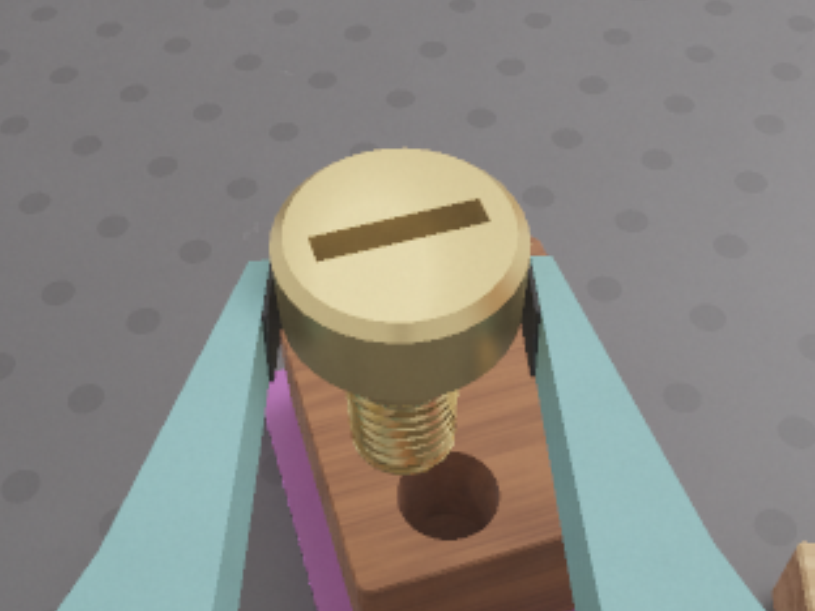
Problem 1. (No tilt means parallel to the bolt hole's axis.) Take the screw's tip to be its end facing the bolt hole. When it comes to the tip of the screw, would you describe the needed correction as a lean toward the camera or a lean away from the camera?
Toward
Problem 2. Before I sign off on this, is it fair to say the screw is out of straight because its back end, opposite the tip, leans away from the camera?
No
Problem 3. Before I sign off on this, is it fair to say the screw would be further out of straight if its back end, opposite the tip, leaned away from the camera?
No
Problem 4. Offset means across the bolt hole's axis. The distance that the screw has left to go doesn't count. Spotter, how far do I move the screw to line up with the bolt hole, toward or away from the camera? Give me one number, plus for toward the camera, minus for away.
-1.3 mm
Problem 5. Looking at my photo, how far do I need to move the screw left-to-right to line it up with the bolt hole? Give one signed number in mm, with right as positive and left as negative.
+8.5 mm
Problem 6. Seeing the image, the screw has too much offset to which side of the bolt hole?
The left
